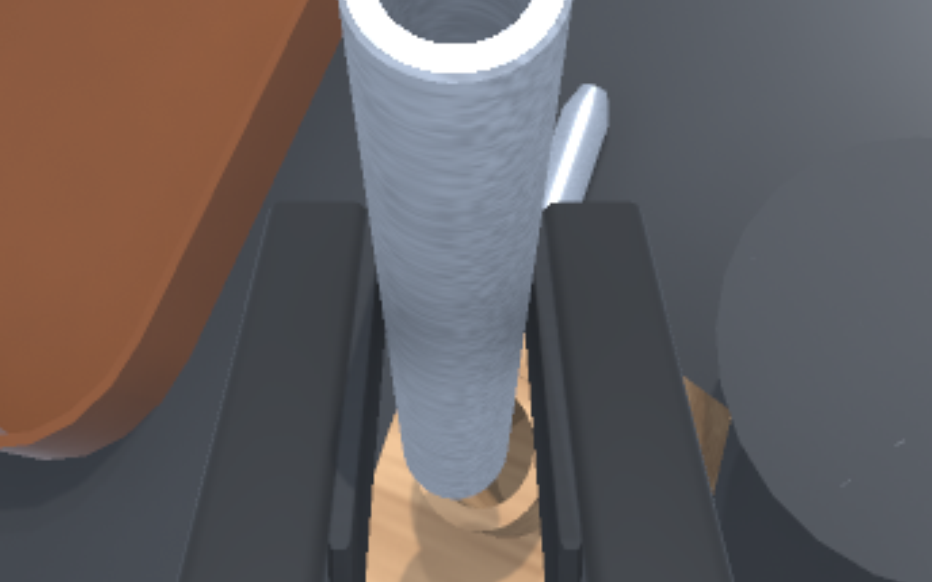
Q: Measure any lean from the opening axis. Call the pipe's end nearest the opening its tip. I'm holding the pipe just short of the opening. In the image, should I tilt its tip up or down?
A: Up
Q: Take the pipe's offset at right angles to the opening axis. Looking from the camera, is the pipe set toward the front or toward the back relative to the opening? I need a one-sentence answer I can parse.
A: It is set toward the front.
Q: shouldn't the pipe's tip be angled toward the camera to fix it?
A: yes
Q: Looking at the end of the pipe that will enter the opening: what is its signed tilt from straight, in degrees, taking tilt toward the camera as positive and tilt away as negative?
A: -20°
